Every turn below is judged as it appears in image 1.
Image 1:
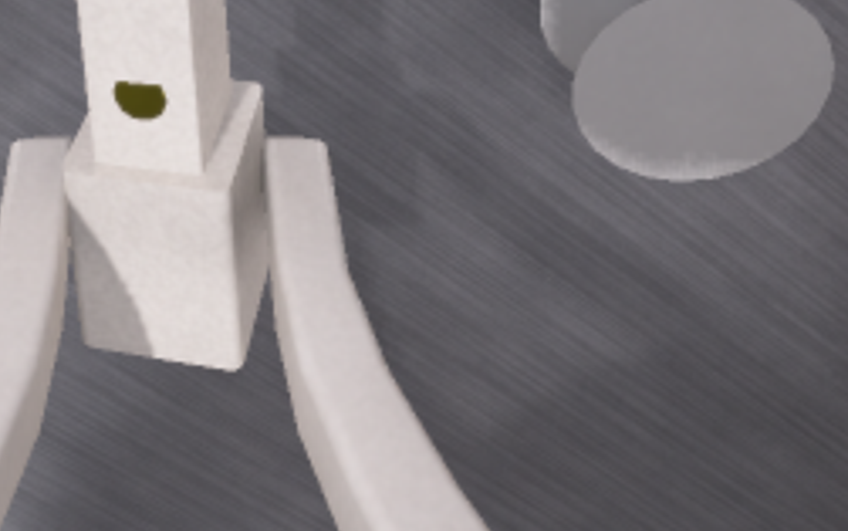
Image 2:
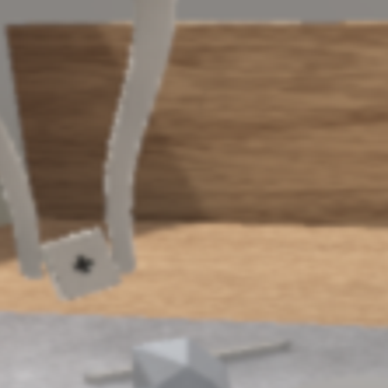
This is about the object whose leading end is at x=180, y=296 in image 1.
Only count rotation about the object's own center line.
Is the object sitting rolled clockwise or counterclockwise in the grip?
clockwise
